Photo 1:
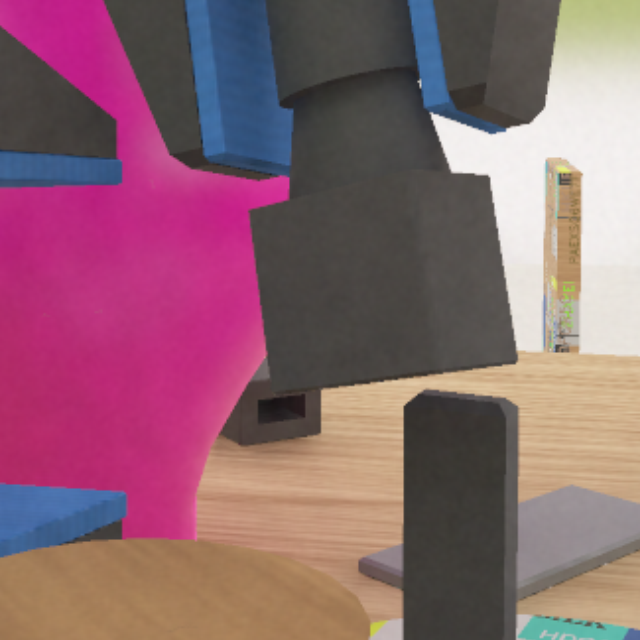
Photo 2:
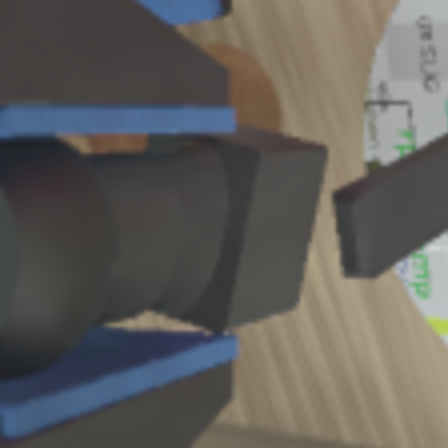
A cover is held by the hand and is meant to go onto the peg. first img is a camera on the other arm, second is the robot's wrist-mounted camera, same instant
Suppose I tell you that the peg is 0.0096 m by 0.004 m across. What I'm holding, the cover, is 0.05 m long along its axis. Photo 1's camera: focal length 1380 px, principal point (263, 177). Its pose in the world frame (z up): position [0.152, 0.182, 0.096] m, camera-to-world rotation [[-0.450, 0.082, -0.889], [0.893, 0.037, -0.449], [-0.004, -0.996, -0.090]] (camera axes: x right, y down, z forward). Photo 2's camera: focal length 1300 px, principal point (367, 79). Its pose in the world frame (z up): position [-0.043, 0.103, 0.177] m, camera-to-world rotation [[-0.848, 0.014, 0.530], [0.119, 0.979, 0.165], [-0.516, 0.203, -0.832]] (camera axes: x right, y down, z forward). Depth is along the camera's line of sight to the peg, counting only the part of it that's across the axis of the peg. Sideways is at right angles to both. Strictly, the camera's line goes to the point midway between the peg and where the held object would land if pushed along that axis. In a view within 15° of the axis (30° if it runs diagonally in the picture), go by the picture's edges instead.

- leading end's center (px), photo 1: (394, 379)
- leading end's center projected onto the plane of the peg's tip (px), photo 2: (279, 207)
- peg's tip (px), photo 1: (461, 395)

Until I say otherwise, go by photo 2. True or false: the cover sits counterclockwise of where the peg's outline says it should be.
False.

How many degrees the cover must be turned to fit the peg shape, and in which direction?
13.5° counterclockwise
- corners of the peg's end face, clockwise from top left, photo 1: (418, 393), (425, 388), (505, 397), (498, 402)

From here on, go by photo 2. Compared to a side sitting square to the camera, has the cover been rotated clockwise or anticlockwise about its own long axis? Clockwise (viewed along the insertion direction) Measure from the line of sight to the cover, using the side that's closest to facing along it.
clockwise

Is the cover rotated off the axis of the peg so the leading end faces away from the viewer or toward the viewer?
away

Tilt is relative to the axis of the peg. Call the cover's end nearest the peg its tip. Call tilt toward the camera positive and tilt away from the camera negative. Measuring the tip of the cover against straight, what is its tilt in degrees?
-14.3°
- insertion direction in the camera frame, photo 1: [0.00, 1.00, 0.09]
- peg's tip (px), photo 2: (347, 238)

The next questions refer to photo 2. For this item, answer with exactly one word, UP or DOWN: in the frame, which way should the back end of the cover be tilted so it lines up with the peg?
DOWN
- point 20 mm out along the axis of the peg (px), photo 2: (236, 303)
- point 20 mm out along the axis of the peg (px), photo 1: (463, 177)
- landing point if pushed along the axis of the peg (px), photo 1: (394, 413)

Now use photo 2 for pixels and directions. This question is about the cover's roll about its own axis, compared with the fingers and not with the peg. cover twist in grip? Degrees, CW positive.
+13.5°

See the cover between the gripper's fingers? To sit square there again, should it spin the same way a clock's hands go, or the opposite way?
It should spin the opposite way to a clock's hands, by 13.5°.

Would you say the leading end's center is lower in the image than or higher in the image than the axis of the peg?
higher
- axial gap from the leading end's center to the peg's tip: 3.0 mm
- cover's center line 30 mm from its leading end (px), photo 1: (346, 45)

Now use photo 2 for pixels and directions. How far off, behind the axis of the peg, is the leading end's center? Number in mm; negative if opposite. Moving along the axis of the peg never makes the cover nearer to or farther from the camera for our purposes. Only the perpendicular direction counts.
6.4

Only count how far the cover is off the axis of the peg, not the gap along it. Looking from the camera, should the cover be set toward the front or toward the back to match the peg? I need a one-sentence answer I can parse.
It should be set toward the front.
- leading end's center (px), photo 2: (263, 214)
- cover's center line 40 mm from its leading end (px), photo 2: (38, 250)
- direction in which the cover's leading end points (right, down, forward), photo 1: [0.13, 0.98, -0.16]

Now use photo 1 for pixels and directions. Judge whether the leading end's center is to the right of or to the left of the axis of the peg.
left
